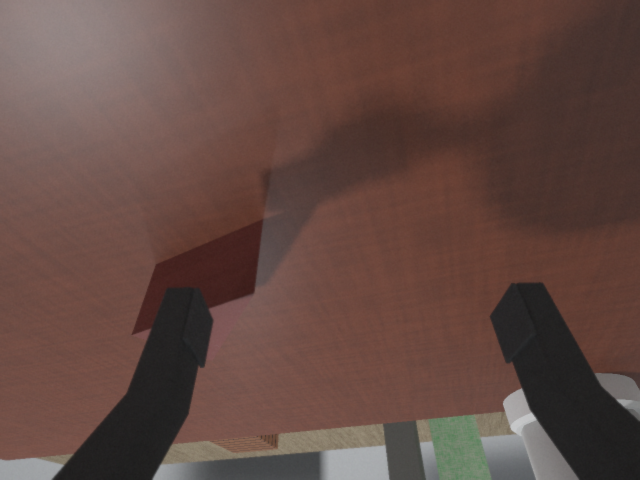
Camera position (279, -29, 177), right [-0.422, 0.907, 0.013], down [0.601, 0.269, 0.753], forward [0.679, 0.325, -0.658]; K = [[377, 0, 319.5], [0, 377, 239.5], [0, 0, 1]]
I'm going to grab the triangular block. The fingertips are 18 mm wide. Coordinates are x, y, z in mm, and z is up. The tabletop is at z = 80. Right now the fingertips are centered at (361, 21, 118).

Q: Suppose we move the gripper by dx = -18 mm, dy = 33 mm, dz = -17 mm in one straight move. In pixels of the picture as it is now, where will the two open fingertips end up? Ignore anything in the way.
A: (332, 254) and (600, 250)

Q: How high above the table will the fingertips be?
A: 21 mm

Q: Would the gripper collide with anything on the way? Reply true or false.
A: true
